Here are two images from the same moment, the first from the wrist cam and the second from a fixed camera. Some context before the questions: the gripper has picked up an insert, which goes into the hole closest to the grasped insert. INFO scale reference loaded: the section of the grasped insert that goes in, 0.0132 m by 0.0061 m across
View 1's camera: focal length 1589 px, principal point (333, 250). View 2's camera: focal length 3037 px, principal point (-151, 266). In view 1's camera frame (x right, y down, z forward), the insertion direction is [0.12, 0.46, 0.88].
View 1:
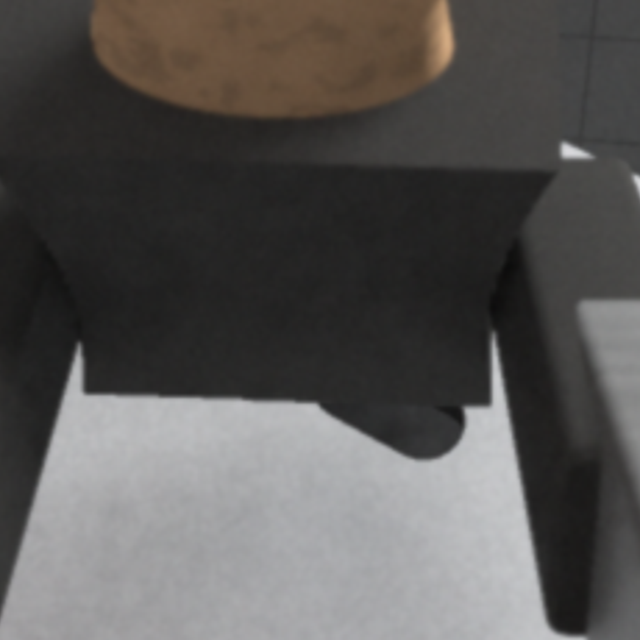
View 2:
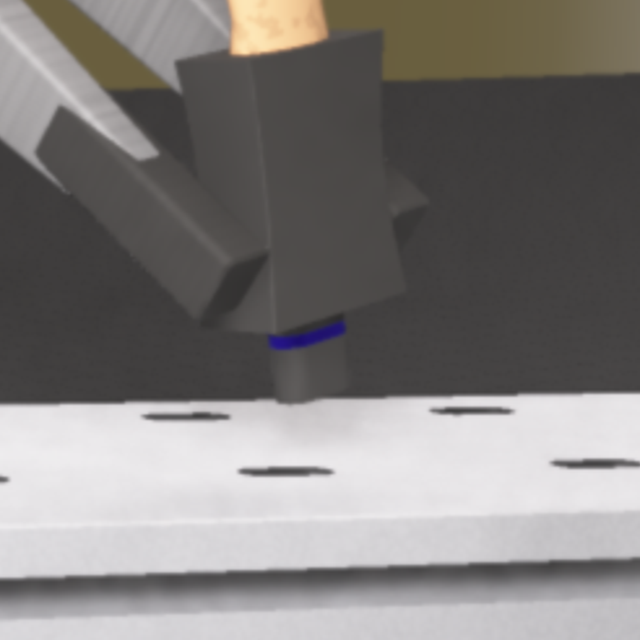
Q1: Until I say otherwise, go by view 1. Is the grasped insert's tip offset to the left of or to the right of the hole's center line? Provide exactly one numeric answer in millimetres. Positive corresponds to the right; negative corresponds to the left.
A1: -6.4
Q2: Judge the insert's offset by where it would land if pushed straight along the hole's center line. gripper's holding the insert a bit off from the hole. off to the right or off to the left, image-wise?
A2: to the left
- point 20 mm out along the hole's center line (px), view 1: (362, 300)
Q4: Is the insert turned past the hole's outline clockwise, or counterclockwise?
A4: counterclockwise
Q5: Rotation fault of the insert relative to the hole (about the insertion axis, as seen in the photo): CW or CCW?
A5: CCW
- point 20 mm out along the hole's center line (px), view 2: (291, 328)
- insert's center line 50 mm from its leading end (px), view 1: (272, 34)
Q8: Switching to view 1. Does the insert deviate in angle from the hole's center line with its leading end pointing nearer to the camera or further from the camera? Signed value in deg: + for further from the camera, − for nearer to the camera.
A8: 6
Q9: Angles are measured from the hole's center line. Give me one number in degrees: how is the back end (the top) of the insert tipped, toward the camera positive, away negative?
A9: +6°
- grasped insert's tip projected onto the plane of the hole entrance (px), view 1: (311, 414)
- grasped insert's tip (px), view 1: (294, 367)
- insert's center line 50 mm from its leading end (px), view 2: (279, 39)
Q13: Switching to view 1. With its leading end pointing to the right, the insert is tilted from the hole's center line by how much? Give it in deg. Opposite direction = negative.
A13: -6
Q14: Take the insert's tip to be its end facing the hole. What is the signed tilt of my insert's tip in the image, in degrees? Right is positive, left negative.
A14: -6°
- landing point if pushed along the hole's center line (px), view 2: (309, 465)
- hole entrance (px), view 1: (388, 401)
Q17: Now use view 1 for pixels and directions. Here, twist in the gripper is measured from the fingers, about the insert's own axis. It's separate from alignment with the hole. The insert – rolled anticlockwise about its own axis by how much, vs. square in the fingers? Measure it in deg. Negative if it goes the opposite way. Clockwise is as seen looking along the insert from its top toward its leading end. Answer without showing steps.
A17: -2
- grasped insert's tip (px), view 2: (312, 394)
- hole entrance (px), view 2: (285, 471)
